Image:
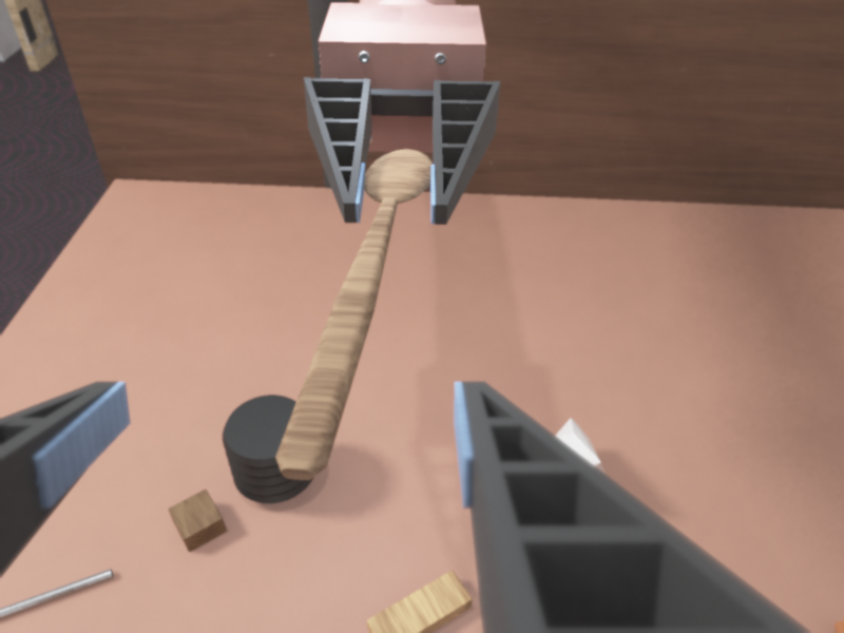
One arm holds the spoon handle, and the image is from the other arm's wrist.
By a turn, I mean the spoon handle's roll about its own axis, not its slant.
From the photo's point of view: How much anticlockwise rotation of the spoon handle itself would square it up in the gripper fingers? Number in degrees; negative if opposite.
-5
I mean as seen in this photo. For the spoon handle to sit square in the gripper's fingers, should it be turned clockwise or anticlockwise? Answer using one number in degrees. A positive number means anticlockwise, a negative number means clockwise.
-5
